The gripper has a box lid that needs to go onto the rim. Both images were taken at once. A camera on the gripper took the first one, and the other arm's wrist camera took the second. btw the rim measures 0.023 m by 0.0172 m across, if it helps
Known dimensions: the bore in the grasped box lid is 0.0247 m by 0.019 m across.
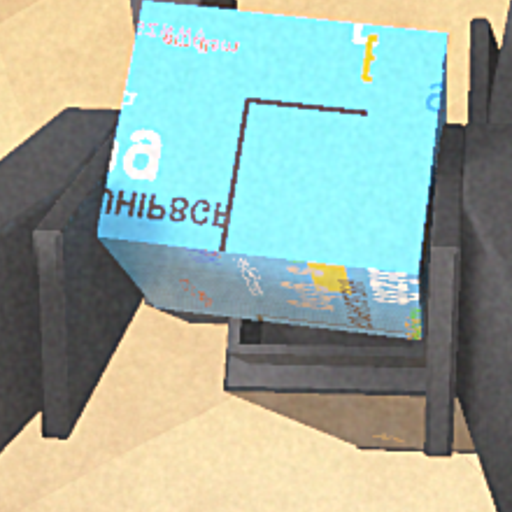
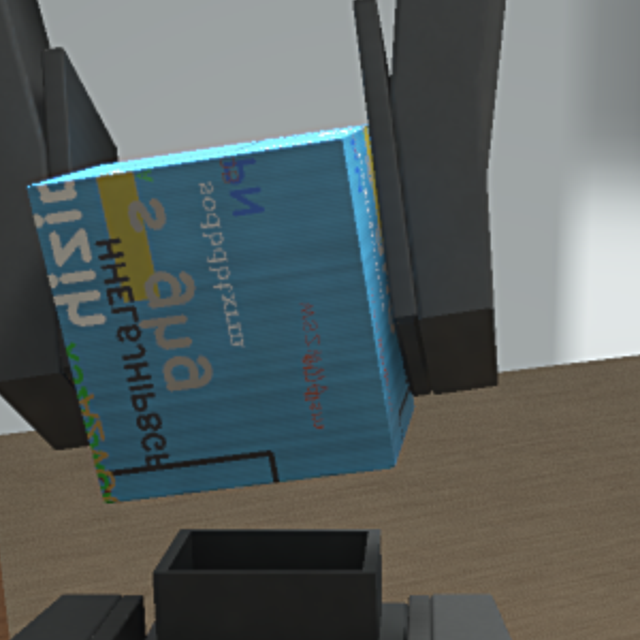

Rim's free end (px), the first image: x=328, y=279
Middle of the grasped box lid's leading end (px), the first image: x=303, y=220
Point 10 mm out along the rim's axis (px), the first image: x=308, y=262
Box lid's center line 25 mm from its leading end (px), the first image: x=280, y=149
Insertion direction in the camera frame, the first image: [0.18, 0.30, 0.94]
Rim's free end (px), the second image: x=272, y=549
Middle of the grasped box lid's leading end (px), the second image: x=269, y=454
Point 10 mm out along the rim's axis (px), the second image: x=269, y=459
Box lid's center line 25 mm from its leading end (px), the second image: x=220, y=204
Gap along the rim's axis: 11 mm
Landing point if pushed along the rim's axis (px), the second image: x=273, y=561
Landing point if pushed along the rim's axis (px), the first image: x=326, y=242
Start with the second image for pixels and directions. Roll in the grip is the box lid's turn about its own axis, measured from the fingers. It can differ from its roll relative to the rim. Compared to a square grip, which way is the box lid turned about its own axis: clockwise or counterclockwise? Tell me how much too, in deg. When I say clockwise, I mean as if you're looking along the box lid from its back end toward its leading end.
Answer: Clockwise, 4°
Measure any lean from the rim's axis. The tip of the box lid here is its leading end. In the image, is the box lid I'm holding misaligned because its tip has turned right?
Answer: Yes
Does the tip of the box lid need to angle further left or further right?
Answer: Further left
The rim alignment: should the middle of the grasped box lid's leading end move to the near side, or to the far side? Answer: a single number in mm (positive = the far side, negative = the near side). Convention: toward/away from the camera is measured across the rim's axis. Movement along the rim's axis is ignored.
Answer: 4
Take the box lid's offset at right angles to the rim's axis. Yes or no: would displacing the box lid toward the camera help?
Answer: No
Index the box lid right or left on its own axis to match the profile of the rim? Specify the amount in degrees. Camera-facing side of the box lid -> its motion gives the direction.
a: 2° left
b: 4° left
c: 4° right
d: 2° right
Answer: c
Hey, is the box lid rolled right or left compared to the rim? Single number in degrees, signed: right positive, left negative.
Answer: -4
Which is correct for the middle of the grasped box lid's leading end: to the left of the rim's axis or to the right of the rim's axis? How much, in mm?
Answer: 0 mm
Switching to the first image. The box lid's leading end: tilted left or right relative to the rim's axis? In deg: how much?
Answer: Left, 9°
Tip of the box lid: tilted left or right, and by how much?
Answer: Left by 9°
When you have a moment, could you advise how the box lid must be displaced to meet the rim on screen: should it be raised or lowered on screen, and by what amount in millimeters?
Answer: Lowered, 4 mm
